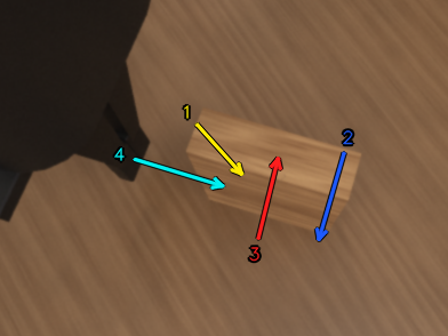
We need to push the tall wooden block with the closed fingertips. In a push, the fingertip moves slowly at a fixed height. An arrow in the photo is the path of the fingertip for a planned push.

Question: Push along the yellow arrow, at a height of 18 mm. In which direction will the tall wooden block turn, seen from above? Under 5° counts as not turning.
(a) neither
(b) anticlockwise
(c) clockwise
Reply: b
